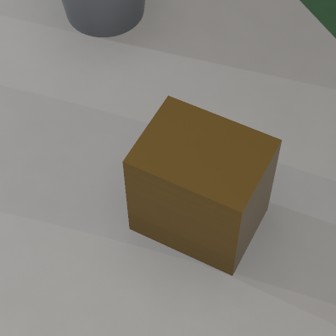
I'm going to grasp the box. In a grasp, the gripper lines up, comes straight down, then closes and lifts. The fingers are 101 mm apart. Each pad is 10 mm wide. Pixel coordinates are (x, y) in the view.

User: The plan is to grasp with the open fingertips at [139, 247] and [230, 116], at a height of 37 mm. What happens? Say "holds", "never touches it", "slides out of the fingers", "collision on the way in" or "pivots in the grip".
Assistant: holds
